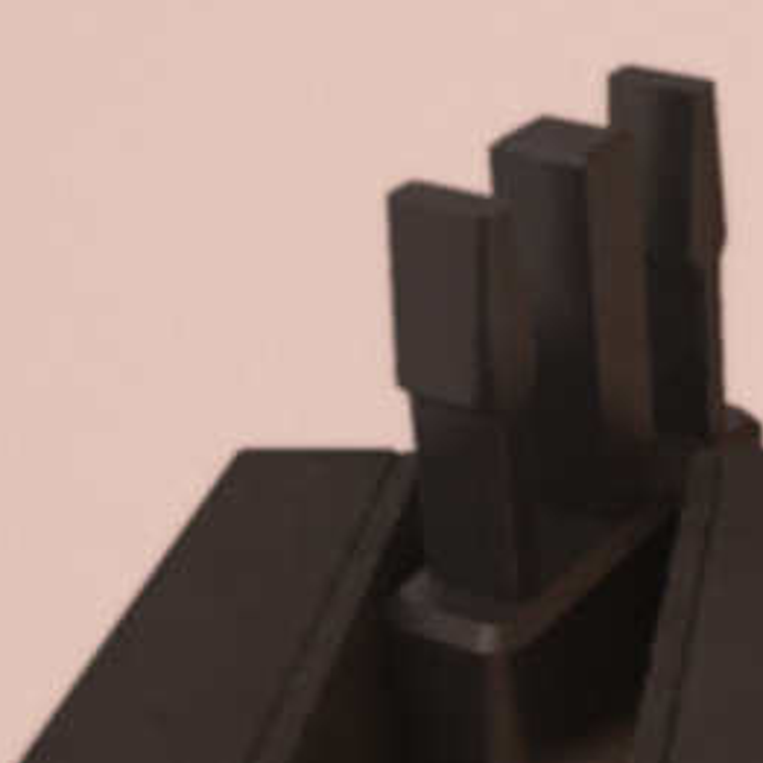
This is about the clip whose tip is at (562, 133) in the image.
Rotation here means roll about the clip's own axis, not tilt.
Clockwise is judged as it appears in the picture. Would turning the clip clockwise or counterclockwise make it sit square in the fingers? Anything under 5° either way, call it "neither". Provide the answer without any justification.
Counterclockwise

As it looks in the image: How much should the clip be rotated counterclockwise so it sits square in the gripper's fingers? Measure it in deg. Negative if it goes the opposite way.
25.0

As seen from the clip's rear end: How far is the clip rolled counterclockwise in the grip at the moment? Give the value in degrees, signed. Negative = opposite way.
25.0
